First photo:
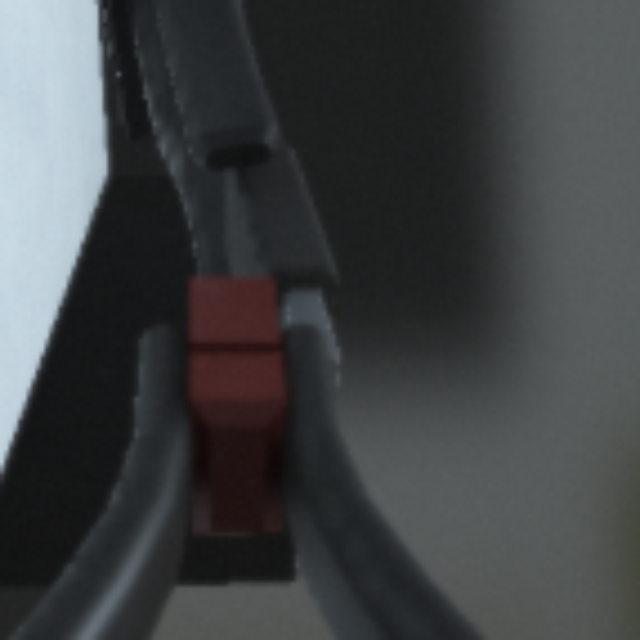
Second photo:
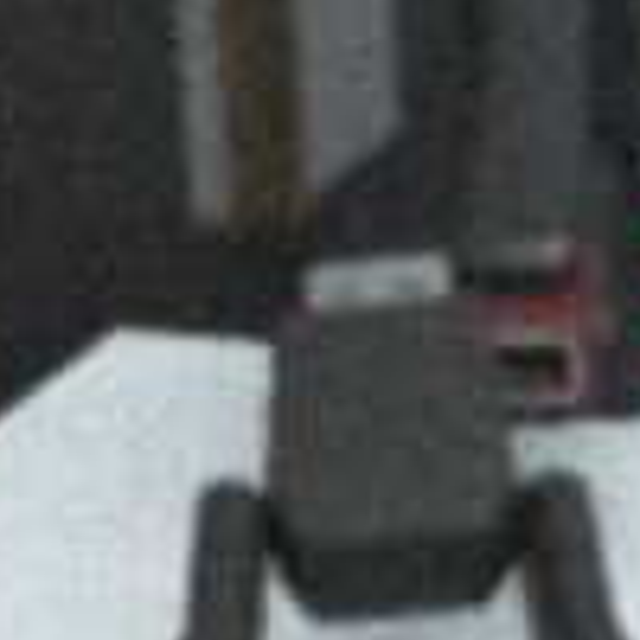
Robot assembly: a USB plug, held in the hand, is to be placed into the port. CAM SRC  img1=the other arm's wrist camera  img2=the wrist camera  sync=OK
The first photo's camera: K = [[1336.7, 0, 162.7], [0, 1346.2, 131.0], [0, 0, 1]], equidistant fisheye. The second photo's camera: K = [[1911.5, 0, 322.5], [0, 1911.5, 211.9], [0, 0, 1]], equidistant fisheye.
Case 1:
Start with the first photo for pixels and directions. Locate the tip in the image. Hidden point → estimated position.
[317, 396]
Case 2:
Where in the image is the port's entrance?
[231, 340]
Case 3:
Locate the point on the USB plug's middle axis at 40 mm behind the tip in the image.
[257, 195]
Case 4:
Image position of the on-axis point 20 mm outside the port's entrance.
[228, 249]
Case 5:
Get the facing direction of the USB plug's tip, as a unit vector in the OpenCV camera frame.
[0.12, 0.53, -0.84]
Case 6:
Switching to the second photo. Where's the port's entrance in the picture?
[502, 369]
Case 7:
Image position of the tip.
[379, 283]
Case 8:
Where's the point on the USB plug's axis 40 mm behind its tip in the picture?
[394, 540]
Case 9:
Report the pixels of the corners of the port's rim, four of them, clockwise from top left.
[430, 345], [570, 340], [573, 393], [434, 398]
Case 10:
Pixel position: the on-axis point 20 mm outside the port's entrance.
[484, 462]
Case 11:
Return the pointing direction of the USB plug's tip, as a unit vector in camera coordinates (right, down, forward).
[0.00, -0.41, 0.91]
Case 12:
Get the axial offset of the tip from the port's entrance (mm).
3 mm
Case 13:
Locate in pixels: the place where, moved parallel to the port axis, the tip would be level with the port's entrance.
[383, 271]
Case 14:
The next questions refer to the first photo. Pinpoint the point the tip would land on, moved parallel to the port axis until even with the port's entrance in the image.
[319, 413]
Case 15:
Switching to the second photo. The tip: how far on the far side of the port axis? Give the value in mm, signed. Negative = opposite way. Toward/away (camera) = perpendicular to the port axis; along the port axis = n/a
-6
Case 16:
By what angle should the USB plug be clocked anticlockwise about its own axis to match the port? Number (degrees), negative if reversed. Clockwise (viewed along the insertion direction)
-1
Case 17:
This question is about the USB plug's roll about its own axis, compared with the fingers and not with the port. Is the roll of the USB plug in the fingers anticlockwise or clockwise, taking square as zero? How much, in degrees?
Anticlockwise, 5°
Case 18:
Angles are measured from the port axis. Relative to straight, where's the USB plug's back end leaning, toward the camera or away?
It's leaning away from the camera.
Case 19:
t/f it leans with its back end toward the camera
false
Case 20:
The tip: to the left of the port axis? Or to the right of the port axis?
Left
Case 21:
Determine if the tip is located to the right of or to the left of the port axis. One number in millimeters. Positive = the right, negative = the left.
-13
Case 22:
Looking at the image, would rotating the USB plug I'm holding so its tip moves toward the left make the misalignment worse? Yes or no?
Yes
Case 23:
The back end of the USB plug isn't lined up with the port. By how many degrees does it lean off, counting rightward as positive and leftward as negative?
+11°
